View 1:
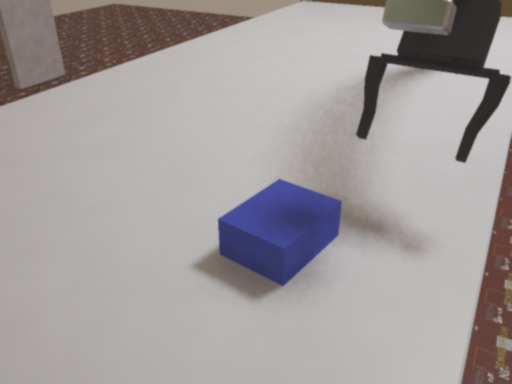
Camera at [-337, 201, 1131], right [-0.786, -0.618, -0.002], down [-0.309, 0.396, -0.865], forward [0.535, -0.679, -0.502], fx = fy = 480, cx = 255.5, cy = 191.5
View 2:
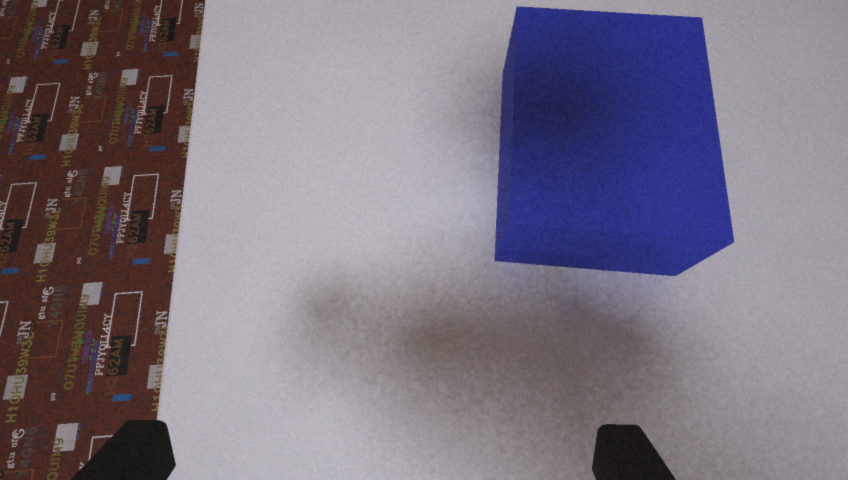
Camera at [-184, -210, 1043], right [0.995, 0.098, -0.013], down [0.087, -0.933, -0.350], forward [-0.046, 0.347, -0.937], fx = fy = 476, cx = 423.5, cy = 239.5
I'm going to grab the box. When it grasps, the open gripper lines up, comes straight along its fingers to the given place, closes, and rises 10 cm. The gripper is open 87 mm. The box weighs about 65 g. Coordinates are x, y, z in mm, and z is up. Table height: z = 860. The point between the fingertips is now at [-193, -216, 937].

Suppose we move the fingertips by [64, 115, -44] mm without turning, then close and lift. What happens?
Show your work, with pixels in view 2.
Open fingertips: [485, 121] and [722, 121]
Their height above the table: 33 mm
Way in: clear.
The fingers overlap it by 14 mm from their tips.
Width at the pads: 72 mm
Once gripped, the pads press on it about 5° from head-on.
Weight: about 65 g
Center of mass: [596, 141]
The pads can hold that.
Answer: It's held firmly, and lifts cleanly.

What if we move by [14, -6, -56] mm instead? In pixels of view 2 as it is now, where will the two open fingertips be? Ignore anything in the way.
[301, 460] and [582, 463]

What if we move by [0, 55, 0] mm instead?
[234, 204] and [588, 205]

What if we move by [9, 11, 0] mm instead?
[228, 392] and [637, 396]
